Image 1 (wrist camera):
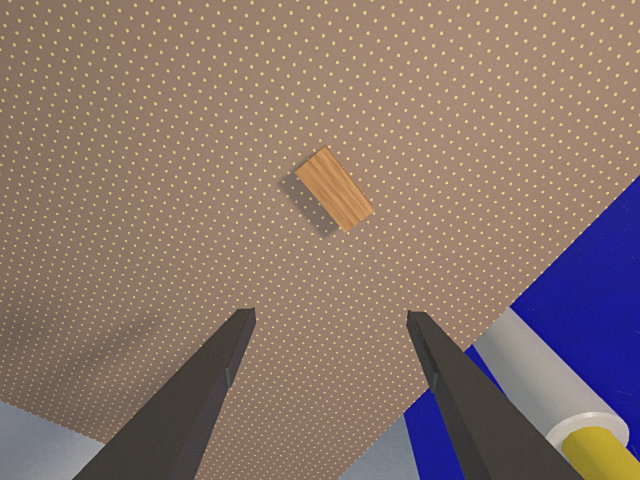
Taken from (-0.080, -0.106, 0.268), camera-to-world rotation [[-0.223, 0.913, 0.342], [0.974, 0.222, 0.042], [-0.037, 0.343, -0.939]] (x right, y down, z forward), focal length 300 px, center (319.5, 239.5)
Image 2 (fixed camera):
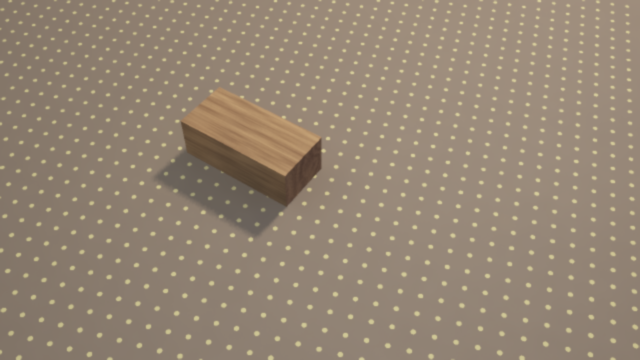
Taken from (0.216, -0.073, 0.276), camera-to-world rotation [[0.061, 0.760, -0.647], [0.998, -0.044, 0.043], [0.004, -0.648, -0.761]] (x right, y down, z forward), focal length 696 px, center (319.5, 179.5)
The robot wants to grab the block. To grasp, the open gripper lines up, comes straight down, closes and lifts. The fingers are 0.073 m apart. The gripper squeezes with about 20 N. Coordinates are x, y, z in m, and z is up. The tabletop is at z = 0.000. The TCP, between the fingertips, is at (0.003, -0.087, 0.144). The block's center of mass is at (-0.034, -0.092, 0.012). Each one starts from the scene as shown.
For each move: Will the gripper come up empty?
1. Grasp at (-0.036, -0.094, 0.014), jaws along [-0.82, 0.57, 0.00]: No
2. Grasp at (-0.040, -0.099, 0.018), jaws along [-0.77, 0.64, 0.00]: No
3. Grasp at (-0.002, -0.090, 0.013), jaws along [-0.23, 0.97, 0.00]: Yes
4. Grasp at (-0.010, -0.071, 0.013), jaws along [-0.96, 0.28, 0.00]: Yes
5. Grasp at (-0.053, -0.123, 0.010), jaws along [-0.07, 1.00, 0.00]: Yes
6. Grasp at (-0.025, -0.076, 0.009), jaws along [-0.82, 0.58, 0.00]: No
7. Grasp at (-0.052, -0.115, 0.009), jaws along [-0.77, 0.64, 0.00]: No
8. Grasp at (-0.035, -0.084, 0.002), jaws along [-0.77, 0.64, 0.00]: No
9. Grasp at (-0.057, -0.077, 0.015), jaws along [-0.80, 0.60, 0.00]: Yes
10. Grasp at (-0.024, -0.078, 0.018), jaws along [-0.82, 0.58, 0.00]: No
